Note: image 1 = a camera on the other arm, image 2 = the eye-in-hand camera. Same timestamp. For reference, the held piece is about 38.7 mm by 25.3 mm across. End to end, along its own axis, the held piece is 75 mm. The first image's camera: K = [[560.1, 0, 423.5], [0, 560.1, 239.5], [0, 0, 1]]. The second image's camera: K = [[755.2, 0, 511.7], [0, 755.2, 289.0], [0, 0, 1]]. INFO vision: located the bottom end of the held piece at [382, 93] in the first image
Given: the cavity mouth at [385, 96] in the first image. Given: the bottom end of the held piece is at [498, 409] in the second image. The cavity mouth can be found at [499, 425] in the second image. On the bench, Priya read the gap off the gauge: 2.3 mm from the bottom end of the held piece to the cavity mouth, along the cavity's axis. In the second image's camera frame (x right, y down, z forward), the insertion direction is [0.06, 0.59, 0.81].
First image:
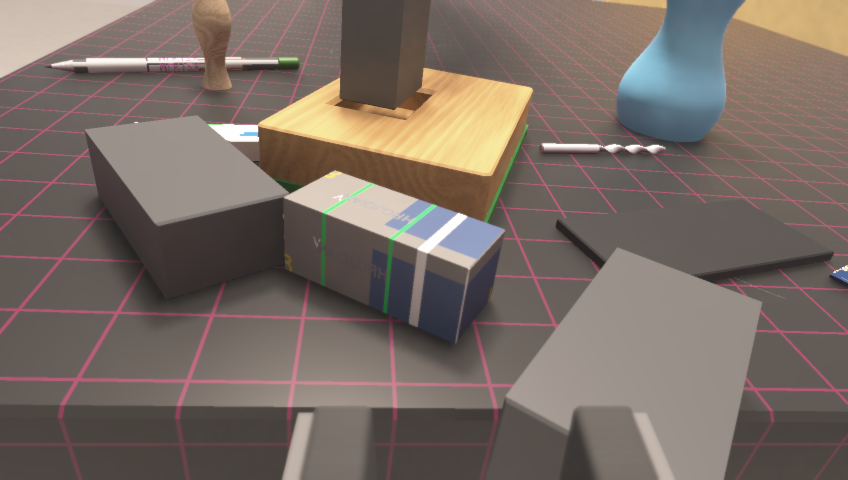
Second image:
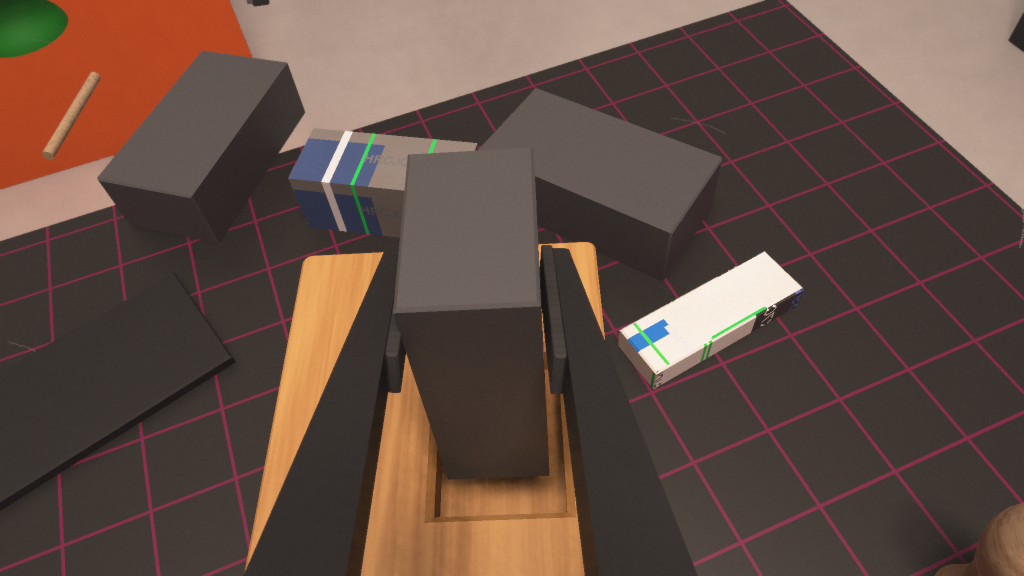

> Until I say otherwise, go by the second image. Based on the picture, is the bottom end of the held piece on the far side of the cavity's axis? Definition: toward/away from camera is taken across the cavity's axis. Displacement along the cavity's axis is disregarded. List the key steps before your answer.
The second image: bottom at [498, 409], cavity at [499, 425]
The first image: bottom at [382, 93], cavity at [385, 96]
Let g be the gap along the axis, d the offset away from the second image's camera, and s the offset to the right in the second image
s ≈ 0.5 mm
In the second image it looks 4.3 mm out along the axis: 0.44 g + 0.9 d = 4.3
In the first image it looks 1.2 mm out along the axis: 0.96 g - 0.29 d + 0.05 s = 1.2
Solving: g = 2.3 mm, d = 3.6 mm
=> Yes
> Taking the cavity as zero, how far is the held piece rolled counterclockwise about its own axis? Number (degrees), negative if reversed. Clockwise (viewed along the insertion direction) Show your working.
Across its bottom, its midline runs from [453, 410] to [543, 407]
Matched to the cavity, that would run from [453, 410] to [543, 407]
So it's rolled about 0°
=> 0
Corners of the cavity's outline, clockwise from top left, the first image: [330, 103], [369, 78], [432, 90], [403, 118]
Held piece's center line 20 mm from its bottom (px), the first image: [385, 48]
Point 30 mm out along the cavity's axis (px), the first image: [390, 28]
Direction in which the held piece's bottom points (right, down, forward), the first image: [-0.11, 0.85, 0.51]
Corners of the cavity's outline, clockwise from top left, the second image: [440, 353], [557, 347], [567, 509], [433, 514]
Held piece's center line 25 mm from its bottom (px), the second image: [490, 360]
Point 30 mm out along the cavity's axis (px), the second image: [489, 368]
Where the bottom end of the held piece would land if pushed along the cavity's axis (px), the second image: [499, 413]
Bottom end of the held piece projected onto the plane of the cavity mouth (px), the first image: [382, 98]
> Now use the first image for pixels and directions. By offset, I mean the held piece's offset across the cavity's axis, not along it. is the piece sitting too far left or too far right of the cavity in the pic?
too far left
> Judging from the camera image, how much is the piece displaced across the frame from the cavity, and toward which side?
1.2 mm toward the left
